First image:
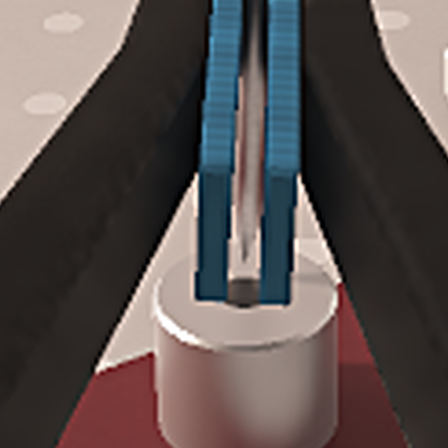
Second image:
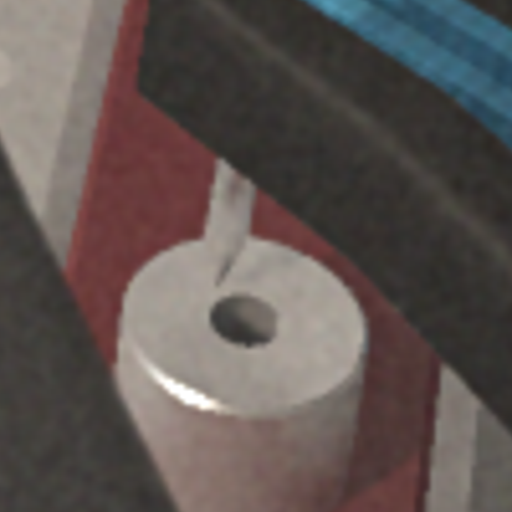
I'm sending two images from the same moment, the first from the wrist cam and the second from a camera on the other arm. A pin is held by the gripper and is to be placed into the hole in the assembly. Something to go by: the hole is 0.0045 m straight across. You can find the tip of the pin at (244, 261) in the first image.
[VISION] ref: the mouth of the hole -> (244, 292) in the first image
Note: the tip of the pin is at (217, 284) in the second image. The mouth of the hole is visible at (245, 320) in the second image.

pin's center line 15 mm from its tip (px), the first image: (251, 108)
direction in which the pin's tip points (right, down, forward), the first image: [-0.02, 0.91, 0.42]
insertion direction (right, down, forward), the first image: [0.04, 0.91, 0.40]
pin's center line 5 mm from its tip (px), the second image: (227, 227)
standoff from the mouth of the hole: 1.5 mm
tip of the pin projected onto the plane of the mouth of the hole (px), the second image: (214, 300)
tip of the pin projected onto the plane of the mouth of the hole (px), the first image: (245, 275)

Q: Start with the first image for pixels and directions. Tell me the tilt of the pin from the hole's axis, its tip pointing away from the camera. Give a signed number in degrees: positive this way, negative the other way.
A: 1

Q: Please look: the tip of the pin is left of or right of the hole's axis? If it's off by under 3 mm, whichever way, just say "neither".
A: neither

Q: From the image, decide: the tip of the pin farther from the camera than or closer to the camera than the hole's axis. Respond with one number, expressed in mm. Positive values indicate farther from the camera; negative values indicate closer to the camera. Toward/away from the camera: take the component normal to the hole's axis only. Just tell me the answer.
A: 2.5

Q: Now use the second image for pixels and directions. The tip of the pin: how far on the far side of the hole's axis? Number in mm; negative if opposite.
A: 1.3

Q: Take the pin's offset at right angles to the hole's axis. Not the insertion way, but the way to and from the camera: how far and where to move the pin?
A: 1.3 mm closer to the camera
